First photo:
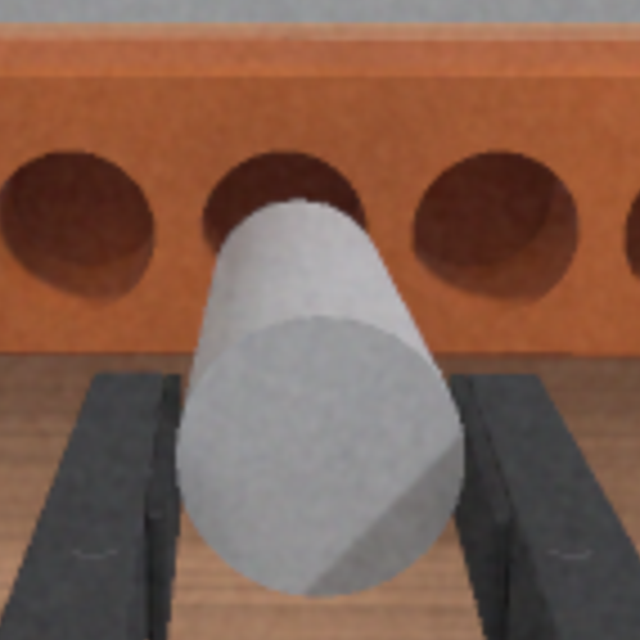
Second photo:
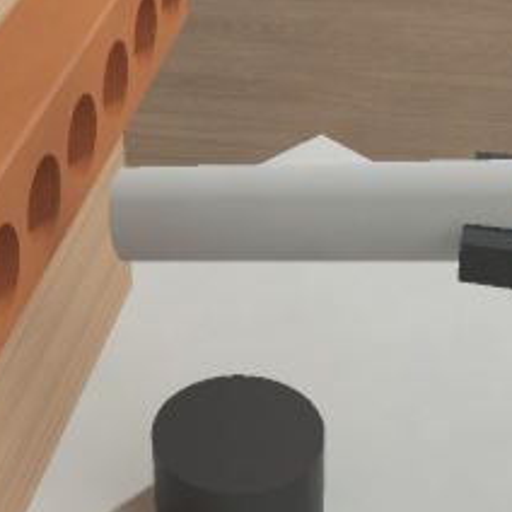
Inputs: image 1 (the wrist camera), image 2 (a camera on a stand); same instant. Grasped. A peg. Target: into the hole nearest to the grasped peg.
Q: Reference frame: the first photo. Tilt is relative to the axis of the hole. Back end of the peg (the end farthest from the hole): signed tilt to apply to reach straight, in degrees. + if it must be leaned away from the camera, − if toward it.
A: 9°

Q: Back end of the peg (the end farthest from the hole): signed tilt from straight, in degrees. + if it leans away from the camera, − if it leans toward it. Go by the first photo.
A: -9°

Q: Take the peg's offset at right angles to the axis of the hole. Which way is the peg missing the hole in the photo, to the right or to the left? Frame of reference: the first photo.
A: It's missing it to the right.

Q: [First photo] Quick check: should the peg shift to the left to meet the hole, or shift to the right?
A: It should shift to the left.

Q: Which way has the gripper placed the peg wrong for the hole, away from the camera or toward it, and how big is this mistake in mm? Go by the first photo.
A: Away from the camera, 2 mm.

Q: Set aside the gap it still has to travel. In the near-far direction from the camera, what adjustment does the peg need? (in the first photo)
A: Move it nearer the camera.
